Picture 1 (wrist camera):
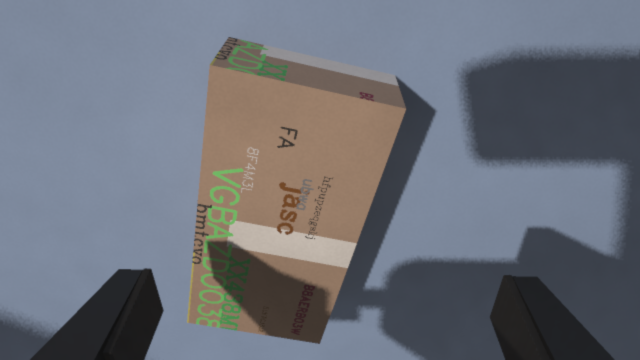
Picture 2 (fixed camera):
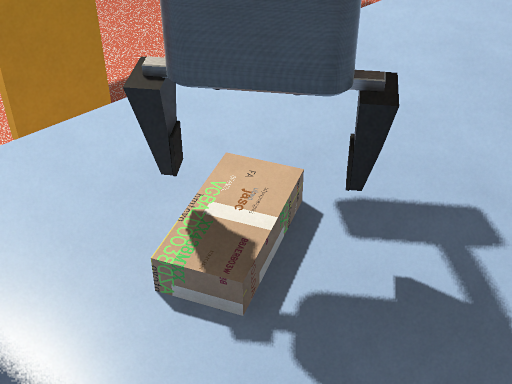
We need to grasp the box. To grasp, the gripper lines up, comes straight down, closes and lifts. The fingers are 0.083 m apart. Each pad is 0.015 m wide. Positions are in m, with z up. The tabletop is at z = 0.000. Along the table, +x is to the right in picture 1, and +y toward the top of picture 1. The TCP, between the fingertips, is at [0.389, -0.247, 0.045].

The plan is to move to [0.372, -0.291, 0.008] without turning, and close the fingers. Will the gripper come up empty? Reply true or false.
false
